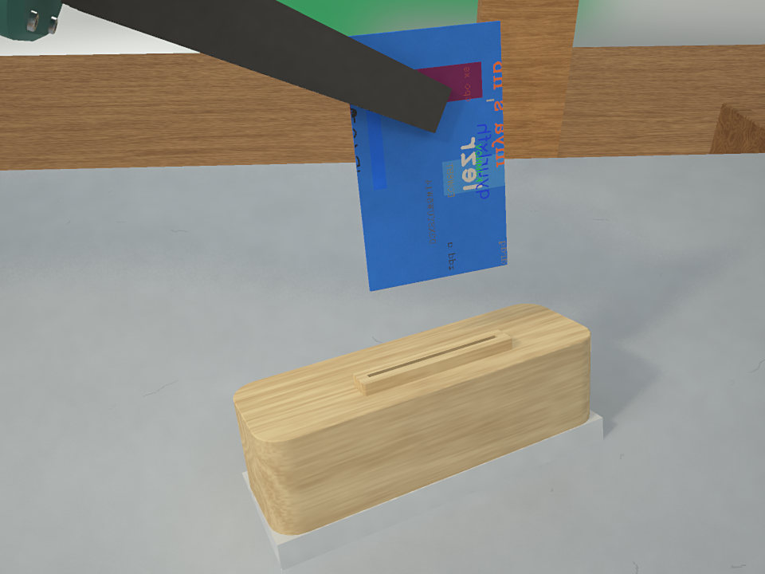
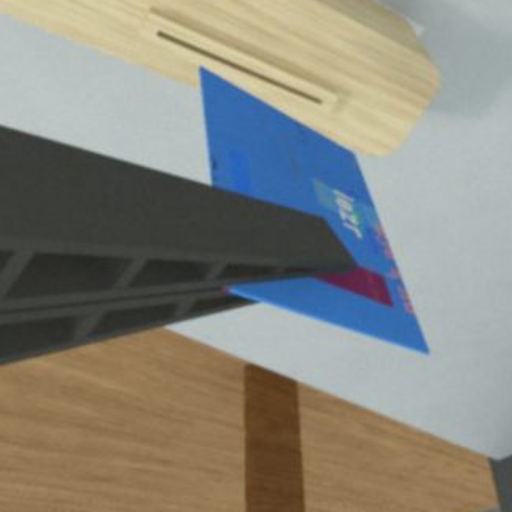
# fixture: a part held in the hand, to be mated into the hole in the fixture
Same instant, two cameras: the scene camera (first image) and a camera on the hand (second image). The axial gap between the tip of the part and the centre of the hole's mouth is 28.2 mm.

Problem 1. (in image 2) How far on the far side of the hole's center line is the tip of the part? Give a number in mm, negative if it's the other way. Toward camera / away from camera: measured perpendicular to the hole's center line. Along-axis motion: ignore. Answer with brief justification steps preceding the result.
Image 2: tip at (284, 114), hole at (247, 71)
Image 1: tip at (440, 277), hole at (434, 355)
Let g be the gap along the axis, d the offset away from image 2's camera, and s the offset to the right in image 2
s ≈ 7.9 mm
In image 2 it looks 13.5 mm out along the axis: 0.47 g + 0.88 d - 0.03 s = 13.5
In image 1 it looks 28.2 mm out along the axis: 0.89 g - 0.2 d + 0.41 s = 28.2
Solving: g = 28.2 mm, d = 0.6 mm
So: 0.6
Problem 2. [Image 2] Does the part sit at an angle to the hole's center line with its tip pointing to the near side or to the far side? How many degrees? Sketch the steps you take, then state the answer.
If it were straight, the part would be seen about 32° from end-on
It's seen about 32° from end-on
Its back end leans 32 - 32 = 0°
So: 0 degrees
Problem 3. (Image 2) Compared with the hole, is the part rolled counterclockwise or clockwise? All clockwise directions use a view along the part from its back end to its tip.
clockwise
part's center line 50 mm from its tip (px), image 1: (430, 140)
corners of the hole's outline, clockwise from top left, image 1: (367, 374), (494, 335), (497, 337), (369, 377)
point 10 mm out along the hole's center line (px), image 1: (433, 331)
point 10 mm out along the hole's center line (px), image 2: (250, 86)
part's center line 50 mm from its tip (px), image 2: (312, 219)
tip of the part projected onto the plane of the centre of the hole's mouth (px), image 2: (272, 69)
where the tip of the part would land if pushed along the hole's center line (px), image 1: (444, 346)
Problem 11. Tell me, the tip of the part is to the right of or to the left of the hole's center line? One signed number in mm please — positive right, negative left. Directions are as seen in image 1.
4.0
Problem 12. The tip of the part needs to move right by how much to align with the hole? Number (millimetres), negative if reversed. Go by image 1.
-4.0
